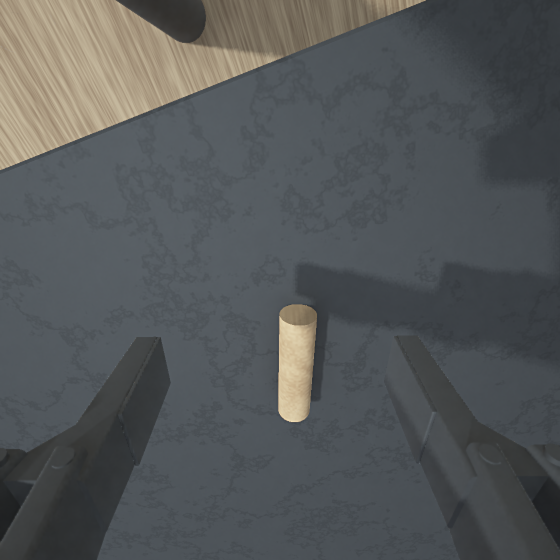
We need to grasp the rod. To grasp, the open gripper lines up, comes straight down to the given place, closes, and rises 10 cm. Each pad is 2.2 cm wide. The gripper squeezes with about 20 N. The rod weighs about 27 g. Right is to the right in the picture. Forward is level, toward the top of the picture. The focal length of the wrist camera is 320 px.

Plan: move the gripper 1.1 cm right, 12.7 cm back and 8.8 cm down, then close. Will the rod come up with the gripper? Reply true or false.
true
